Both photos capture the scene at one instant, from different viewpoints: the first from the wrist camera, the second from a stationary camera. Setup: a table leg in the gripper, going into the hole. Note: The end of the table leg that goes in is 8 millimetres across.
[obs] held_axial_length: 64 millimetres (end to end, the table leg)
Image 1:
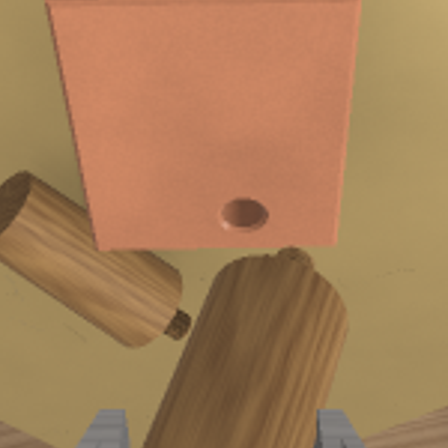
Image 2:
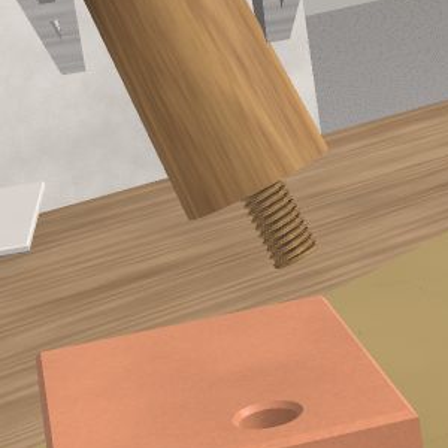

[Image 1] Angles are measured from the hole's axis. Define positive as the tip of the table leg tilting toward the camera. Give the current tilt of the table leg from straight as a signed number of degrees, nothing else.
-11.5
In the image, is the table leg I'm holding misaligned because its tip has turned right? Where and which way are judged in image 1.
Yes
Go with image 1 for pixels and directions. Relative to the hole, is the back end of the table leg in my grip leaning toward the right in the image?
No
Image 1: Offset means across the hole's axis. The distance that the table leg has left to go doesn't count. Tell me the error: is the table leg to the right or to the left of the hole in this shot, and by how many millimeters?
To the right, 10 millimeters
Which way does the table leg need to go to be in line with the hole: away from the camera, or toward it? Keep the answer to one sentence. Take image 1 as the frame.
It needs to go away from the camera.
